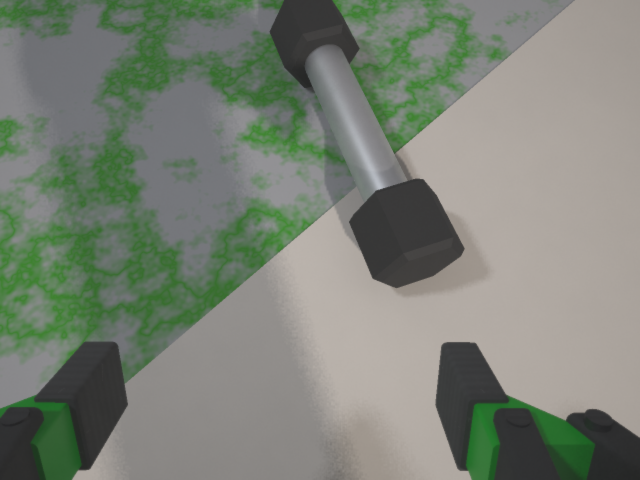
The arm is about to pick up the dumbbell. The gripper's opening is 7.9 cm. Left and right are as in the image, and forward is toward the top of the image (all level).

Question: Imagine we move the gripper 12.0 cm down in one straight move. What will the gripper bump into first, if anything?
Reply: The table

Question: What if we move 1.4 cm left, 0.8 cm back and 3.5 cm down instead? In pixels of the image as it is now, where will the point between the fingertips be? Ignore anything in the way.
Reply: (243, 419)

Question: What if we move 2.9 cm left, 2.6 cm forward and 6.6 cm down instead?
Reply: (224, 335)

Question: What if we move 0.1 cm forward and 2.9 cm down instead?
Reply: (288, 385)

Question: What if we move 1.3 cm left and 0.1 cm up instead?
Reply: (226, 373)

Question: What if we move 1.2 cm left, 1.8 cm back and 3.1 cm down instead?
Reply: (246, 455)

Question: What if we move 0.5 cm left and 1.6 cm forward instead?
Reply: (265, 314)

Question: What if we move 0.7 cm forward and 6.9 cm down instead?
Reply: (294, 385)

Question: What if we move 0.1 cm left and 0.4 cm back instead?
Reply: (274, 389)
